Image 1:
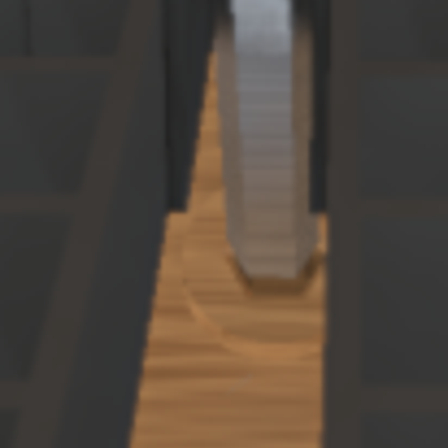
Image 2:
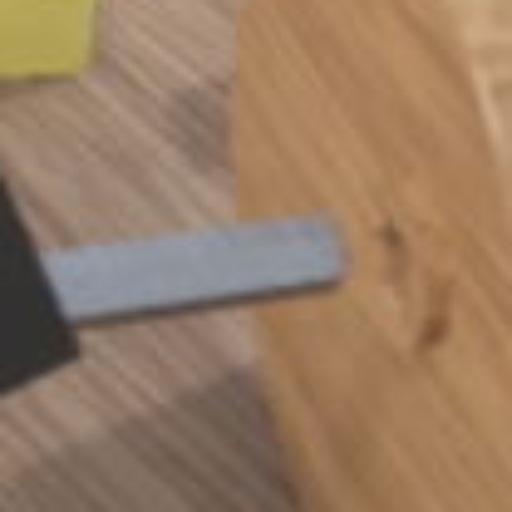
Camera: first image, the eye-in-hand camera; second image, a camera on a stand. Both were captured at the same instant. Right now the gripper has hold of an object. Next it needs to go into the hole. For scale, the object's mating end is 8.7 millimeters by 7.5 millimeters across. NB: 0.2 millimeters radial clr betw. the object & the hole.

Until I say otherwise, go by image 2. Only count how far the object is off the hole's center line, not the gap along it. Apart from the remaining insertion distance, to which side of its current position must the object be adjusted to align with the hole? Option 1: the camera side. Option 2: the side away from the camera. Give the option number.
2
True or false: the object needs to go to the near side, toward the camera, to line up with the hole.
False
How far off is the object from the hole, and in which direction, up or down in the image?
2 mm up
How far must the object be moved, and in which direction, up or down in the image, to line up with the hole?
2 mm down
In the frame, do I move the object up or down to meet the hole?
down
